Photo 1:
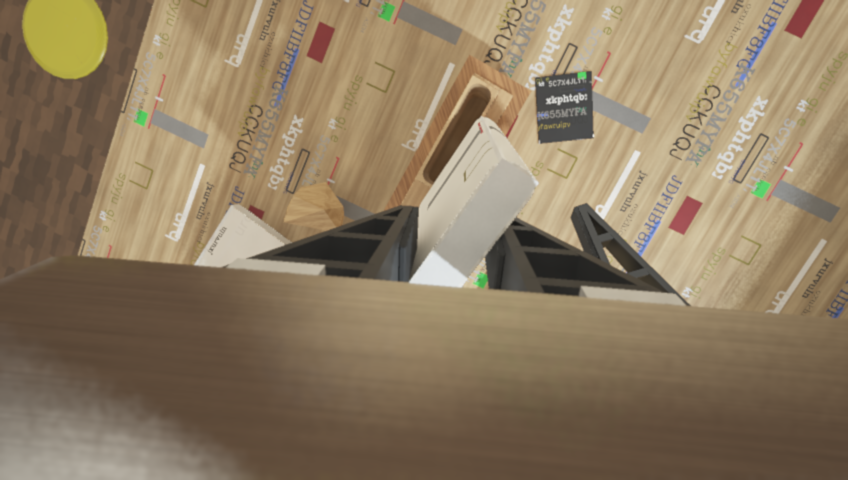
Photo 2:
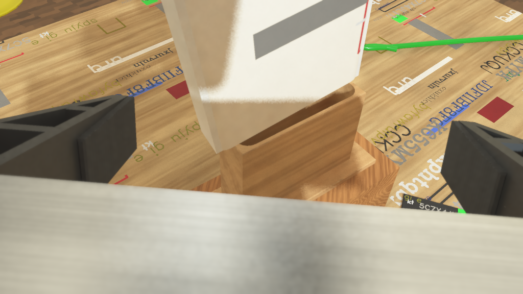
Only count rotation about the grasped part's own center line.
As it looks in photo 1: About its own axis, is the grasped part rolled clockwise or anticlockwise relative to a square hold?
clockwise
